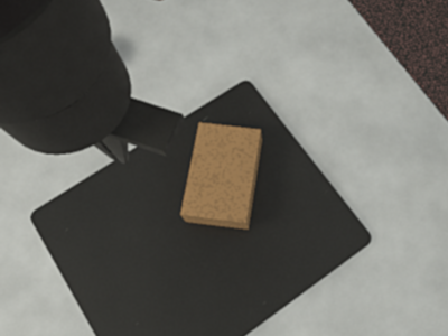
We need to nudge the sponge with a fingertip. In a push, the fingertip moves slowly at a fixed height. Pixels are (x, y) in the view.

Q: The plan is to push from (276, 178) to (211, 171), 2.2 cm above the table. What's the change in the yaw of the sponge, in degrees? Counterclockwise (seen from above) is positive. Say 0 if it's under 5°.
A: 0
